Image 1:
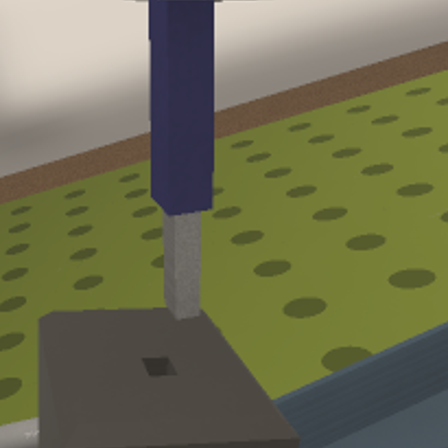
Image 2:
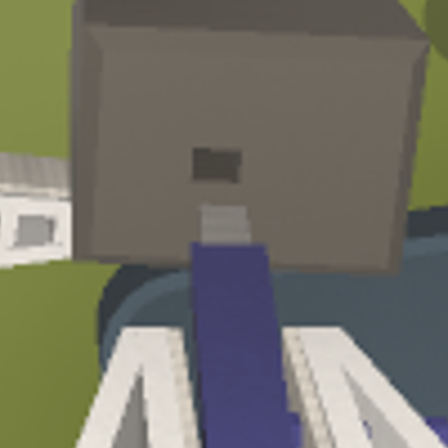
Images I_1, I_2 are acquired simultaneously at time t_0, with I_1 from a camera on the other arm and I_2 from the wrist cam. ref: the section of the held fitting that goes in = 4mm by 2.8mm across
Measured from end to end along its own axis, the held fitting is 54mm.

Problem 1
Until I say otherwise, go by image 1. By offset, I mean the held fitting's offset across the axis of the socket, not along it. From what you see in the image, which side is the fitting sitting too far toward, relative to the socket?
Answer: The right

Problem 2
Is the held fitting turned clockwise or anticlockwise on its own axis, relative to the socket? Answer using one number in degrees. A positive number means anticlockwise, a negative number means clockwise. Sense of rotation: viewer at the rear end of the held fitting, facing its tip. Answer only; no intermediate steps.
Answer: 4

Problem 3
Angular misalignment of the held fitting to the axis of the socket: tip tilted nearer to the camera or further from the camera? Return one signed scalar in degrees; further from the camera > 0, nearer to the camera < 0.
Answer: 7

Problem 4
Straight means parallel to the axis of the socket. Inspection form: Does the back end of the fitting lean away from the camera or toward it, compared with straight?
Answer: The back end leans 7° toward the camera.

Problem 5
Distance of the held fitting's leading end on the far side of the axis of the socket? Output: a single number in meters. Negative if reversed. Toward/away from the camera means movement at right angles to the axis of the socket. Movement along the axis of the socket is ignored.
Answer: 0.0005

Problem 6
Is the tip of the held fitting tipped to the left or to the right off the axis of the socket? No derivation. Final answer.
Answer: right
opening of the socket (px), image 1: (159,366)
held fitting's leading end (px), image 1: (181,309)
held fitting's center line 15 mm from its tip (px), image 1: (181,178)
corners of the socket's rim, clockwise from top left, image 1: (141,358), (168,357), (178,375), (149,376)
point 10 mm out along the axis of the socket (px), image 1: (165,285)
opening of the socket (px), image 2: (216,165)
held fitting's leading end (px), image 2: (222,219)
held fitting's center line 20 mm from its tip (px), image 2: (232,307)
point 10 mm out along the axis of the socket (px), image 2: (228,212)
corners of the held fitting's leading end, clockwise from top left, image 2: (200,204), (245,204), (244,234), (200,233)
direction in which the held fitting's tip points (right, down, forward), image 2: [0.09, -0.17, 0.98]
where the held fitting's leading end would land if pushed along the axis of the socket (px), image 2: (214,185)
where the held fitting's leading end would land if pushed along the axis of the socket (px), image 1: (176,366)

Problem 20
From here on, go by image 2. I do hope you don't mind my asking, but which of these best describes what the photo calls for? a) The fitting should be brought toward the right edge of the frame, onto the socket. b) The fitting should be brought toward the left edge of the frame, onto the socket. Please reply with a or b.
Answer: a

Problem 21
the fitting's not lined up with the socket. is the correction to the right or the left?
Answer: to the right
